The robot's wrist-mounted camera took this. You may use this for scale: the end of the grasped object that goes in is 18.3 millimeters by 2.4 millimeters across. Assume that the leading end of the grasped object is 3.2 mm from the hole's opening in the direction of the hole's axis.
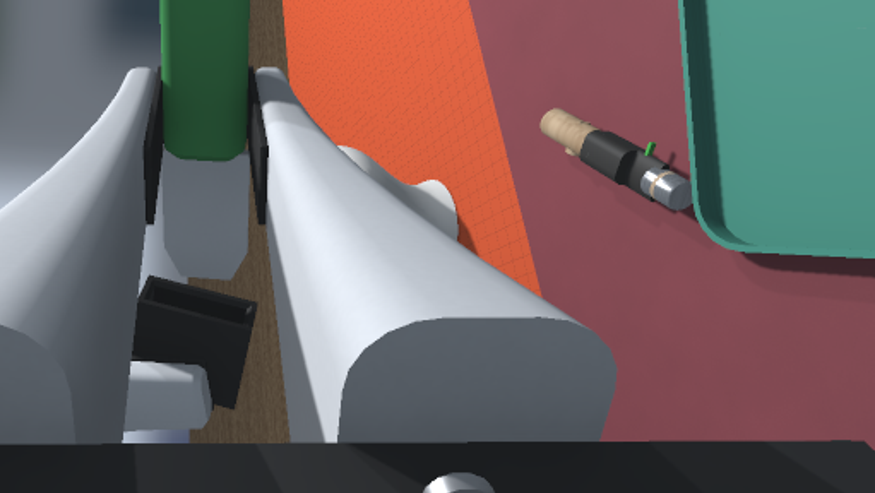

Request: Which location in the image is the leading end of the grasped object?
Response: (206, 276)
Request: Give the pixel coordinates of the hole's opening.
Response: (198, 301)
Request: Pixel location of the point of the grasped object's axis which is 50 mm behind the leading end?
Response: (205, 66)
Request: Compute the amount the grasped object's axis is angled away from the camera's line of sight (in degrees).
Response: 53°
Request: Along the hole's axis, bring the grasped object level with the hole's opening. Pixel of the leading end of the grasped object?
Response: (204, 288)
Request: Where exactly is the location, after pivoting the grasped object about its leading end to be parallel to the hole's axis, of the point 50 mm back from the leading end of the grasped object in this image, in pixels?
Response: (243, 70)
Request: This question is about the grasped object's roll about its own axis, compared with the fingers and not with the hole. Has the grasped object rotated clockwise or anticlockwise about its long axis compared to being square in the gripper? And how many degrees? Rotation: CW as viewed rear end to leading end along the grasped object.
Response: clockwise, 7°
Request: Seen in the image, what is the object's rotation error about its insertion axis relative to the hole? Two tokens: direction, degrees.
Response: anticlockwise 5
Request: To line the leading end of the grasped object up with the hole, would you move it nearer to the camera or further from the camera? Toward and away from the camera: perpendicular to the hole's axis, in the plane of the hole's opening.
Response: nearer
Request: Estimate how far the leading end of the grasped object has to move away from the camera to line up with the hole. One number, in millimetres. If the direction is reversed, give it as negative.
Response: -4.9
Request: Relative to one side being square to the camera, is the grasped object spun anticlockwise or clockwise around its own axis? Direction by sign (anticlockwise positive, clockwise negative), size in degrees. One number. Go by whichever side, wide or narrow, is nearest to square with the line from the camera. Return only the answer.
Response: -7
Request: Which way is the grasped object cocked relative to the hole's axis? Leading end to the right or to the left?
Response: right
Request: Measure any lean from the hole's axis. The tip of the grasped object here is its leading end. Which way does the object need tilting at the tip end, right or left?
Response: Left
